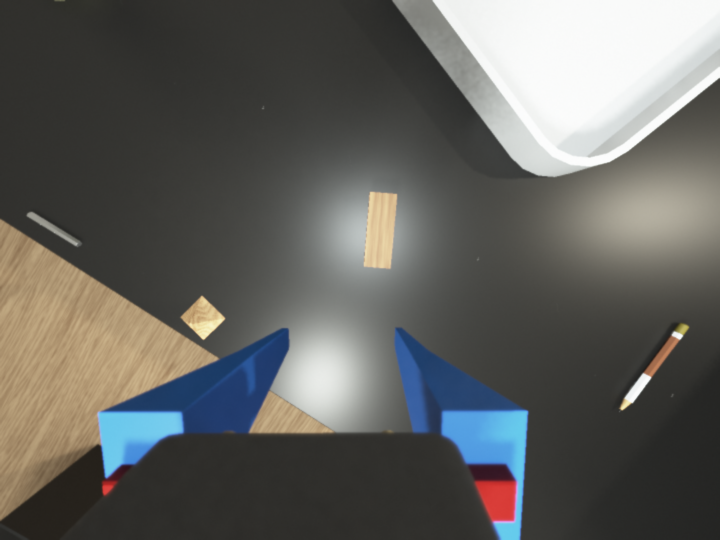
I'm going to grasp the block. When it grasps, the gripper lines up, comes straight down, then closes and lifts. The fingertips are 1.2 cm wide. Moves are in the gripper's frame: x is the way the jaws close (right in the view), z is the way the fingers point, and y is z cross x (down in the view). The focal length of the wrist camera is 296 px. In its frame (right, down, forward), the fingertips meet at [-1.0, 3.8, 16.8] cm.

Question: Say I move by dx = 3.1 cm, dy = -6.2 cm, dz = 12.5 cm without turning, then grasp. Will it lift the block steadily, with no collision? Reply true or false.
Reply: true
